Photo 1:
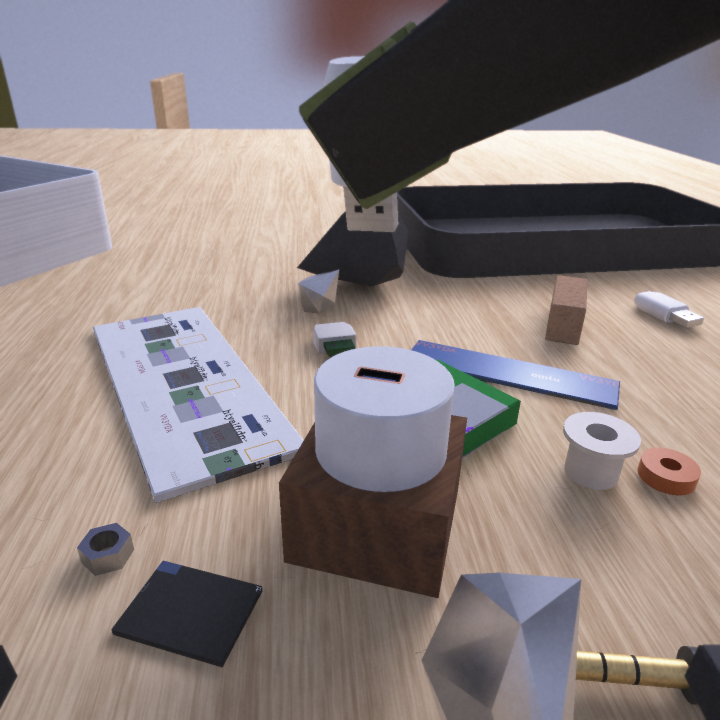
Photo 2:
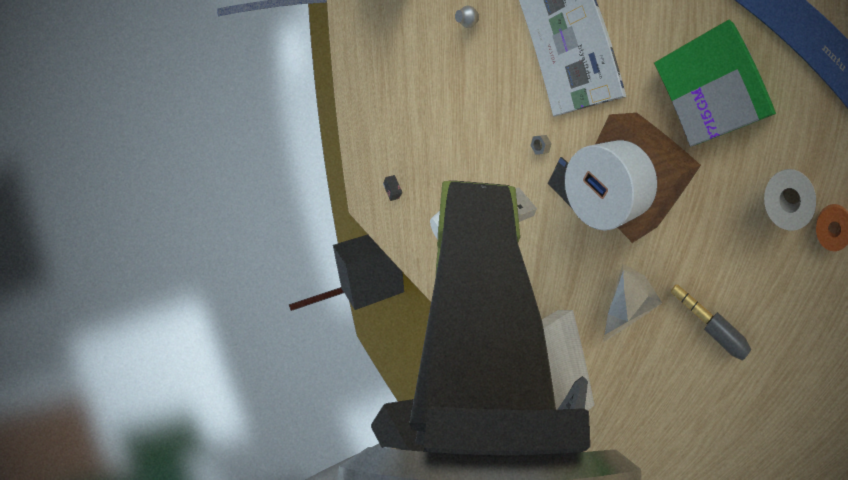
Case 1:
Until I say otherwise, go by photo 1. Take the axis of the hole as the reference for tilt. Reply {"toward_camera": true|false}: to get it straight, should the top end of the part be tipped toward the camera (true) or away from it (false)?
{"toward_camera": false}

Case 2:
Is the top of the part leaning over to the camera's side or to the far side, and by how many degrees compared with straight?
To the camera's side, 8.4 degrees.

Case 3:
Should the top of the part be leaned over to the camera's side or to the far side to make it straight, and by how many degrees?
To the far side, 8.4 degrees.

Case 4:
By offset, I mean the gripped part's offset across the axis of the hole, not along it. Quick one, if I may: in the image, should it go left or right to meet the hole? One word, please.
right

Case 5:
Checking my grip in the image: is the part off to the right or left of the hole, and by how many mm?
Left, 3.1 mm

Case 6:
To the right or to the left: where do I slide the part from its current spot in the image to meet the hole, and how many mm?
To the right, 3.1 mm

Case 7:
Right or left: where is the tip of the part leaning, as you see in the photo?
right

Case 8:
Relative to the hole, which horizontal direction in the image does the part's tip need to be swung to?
Left
